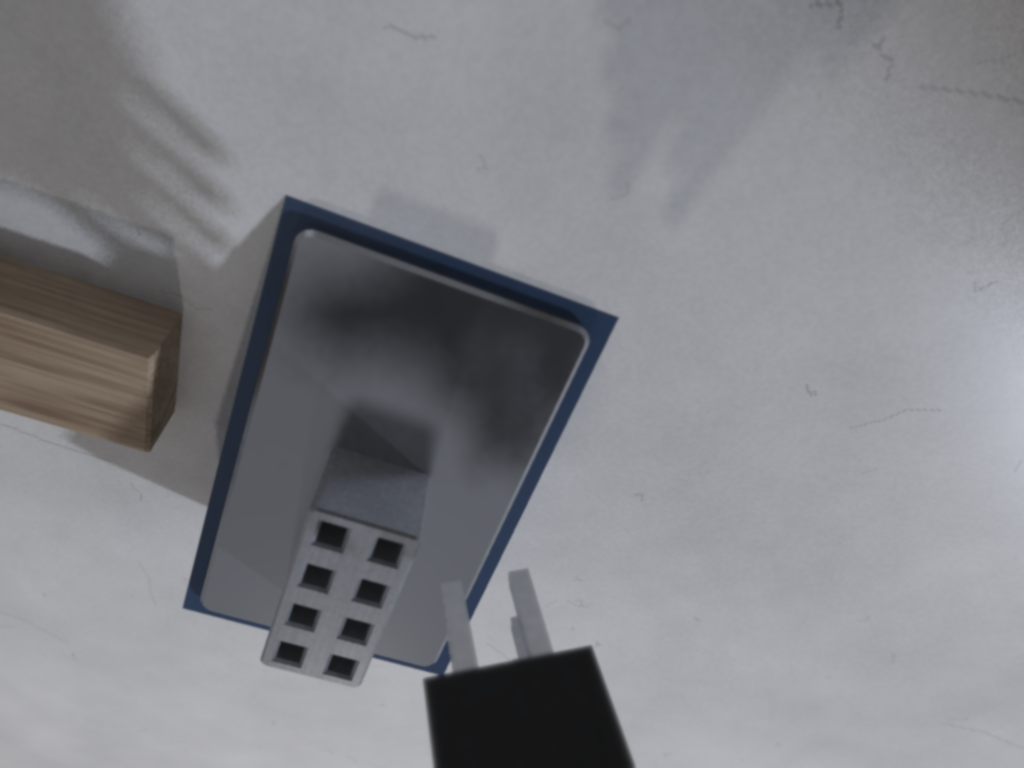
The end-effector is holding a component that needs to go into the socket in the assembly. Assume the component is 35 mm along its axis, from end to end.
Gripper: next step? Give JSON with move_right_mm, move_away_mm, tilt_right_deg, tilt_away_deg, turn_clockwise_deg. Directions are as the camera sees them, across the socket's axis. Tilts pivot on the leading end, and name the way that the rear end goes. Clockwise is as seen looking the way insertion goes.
{"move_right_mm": -21.4, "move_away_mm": 8.9, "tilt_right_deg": -12, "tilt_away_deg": -3, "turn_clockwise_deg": 24}

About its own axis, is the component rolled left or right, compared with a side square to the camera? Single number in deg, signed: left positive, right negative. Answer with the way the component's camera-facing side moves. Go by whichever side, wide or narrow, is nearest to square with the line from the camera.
-5
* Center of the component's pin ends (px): (490, 649)
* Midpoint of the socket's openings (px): (336, 605)
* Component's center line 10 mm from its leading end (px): (505, 719)
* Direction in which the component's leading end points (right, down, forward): [-0.20, -0.52, 0.83]
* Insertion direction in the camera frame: [-0.01, -0.46, 0.89]

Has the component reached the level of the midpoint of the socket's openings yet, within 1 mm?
No
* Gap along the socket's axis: 13.2 mm
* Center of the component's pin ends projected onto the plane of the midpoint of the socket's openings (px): (491, 577)
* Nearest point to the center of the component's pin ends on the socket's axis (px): (316, 679)
